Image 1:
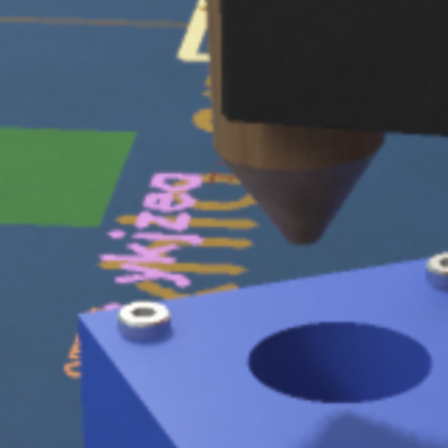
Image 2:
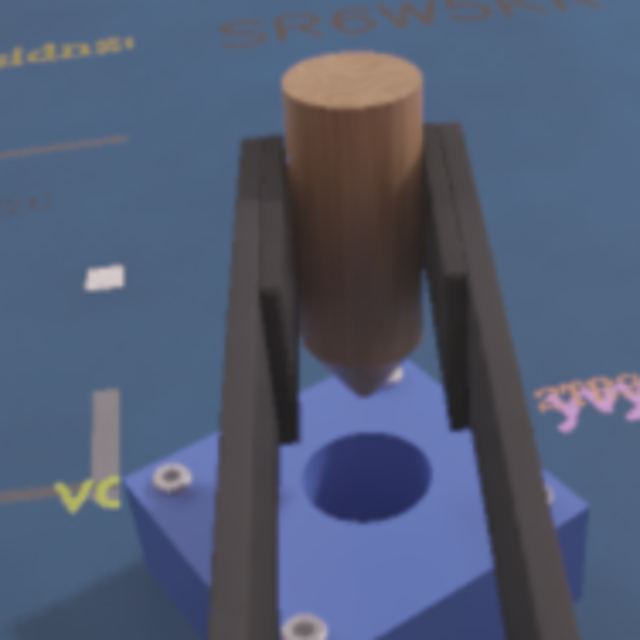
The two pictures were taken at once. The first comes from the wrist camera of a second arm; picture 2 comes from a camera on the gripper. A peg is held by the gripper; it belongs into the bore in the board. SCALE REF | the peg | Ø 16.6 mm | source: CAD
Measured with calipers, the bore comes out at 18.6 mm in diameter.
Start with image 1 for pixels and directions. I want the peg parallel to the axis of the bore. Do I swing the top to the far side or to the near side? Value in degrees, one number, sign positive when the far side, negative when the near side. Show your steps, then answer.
If it were straight, the peg would be seen about 67° from end-on
It's seen about 69° from end-on
Its top leans 69 - 67 = 2° to the far side, so its lower end points to the near side
So: -2

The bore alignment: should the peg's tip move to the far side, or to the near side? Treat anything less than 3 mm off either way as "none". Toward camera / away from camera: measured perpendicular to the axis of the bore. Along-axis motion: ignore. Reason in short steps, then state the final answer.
Image 1: lower end at (303, 239), bore at (339, 361)
Image 2: lower end at (364, 390), bore at (366, 475)
Let g be the gap along the axis, d the offset away from image 1's camera, and s the offset to the right in image 1
s ≈ -3.9 mm
In image 1 it looks 11.9 mm out along the axis: 0.9 g + 0.44 d = 11.9
In image 2 it looks 0.8 mm across the axis (right is positive): 0.99 d + 0.16 s = 0.8
Solving: g = 12.5 mm, d = 1.4 mm
So: none

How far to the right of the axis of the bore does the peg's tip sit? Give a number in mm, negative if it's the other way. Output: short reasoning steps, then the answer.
Lower end at (303, 239), bore at (339, 361)
Gap along the axis ≈ 12.5 mm
Pushed straight in, it lands at (301, 354)
Its miss has a component of 38.2 px left
Scale that way ≈ 9.89 px/mm
Offset = 38.2 / 9.89 = 3.9 mm
So: -3.9
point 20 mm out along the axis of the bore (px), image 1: (343, 172)
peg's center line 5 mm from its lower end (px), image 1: (301, 190)
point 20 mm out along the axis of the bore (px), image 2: (357, 368)
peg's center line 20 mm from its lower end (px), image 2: (359, 267)
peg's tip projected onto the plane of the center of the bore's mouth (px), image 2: (370, 456)

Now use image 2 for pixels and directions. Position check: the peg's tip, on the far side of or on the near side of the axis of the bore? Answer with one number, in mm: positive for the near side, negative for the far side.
-4.0

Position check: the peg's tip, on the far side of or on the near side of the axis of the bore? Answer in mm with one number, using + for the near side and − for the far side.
-4.0
